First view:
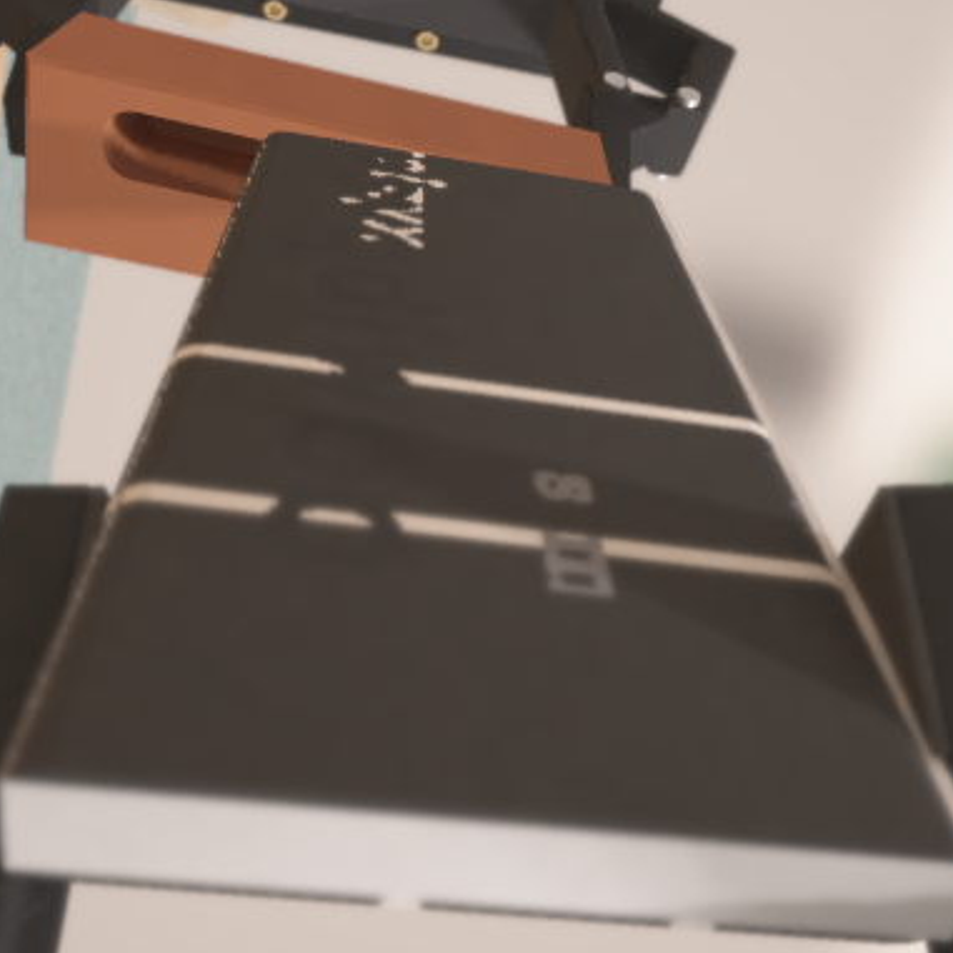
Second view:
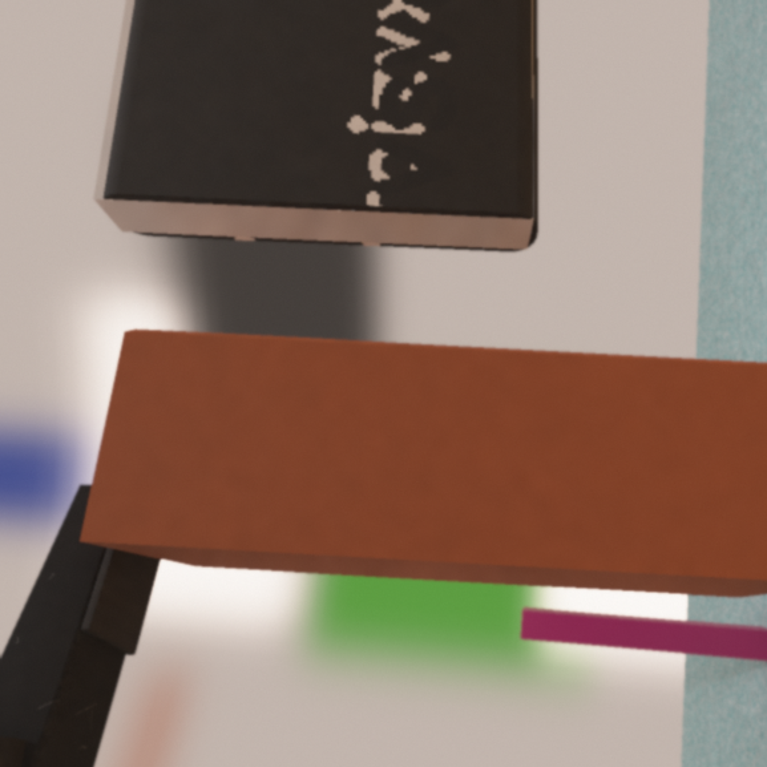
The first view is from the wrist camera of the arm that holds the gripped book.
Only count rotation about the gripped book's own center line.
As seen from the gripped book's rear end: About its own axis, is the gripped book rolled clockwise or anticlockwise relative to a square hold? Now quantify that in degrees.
Clockwise, 10.4°

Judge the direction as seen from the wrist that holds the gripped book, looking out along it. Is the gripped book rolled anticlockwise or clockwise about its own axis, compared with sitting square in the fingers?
Clockwise
